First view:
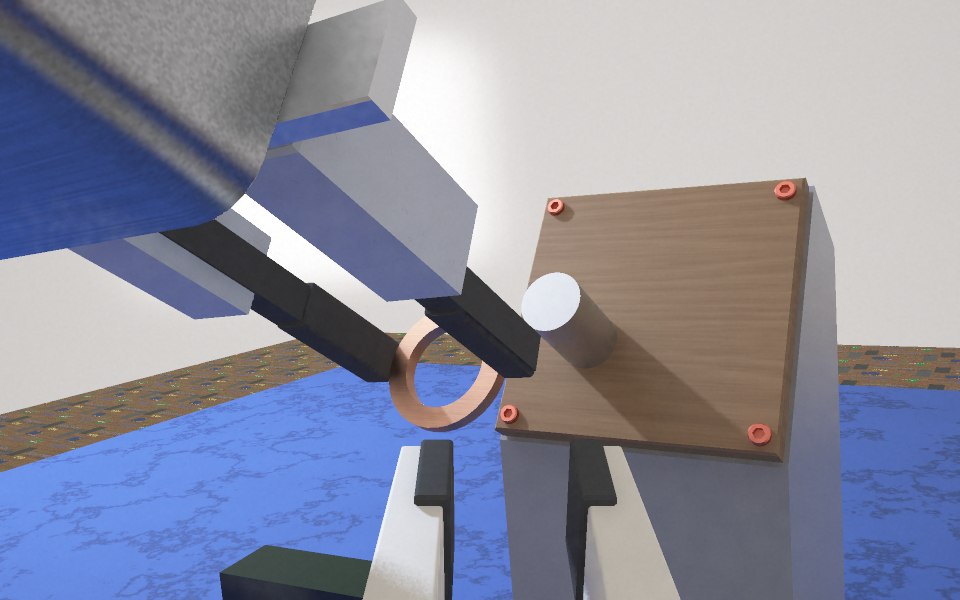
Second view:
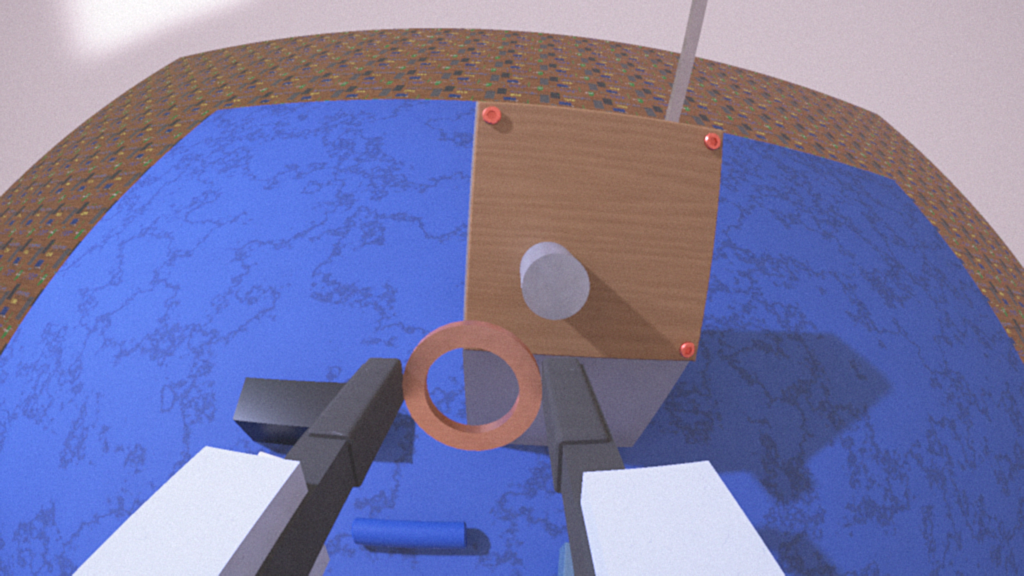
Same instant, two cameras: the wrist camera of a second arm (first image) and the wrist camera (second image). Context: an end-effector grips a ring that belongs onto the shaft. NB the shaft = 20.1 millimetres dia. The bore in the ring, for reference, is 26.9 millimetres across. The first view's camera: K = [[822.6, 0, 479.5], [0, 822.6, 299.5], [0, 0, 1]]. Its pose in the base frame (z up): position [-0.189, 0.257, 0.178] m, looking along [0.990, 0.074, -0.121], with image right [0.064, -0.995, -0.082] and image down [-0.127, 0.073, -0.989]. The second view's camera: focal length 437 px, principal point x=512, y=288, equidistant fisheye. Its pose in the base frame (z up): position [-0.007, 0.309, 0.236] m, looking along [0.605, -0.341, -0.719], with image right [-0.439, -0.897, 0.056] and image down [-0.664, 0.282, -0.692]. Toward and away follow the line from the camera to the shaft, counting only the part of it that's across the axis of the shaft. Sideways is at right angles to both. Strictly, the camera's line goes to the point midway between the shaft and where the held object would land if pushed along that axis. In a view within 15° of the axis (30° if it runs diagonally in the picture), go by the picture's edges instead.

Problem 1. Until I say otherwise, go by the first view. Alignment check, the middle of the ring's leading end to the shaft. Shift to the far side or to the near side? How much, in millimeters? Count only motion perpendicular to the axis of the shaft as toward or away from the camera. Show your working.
The first view: leading end at x=451, y=370, shaft at x=550, y=301
The second view: leading end at x=472, y=385, shaft at x=555, y=287
Let g be the gap along the axis, d the offset away from the first view's camera, and s the offset downward in the first view
s ≈ 35.8 mm
In the first view it looks 5.9 mm out along the axis: 0.6 g + 0.8 d - 0.09 s = 5.9
In the second view it looks 15.6 mm out along the axis: 0.23 g - 0.87 d + 0.45 s = 15.6
Solving: g = 10.7 mm, d = 3.4 mm
Answer: 3.4 mm to the near side

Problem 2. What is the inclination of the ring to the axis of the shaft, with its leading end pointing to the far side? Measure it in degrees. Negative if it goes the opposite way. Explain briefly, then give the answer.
Leading end at x=451, y=370
10 mm back along its center line: x=433, y=357
If it were straight, that would be at x=433, y=357
The difference has a component of 0.1 px to the far side
At about 2.6 px/mm, that's 0.1 / 2.6 = 0.0 mm
Its back end leans asin(0.0 / 10) = 0° that way
Answer: 0
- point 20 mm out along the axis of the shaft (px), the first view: x=521, y=271
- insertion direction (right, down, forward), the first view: [0.48, 0.43, 0.76]
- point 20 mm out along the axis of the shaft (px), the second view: x=563, y=303
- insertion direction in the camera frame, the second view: [0.00, -0.21, 0.98]
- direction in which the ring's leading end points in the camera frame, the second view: [0.01, -0.21, 0.98]
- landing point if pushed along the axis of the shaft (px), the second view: x=475, y=370
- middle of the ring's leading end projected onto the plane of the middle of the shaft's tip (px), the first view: x=469, y=382

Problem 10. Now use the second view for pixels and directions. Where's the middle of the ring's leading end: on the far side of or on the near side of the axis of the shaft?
far side

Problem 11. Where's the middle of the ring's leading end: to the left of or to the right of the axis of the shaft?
left
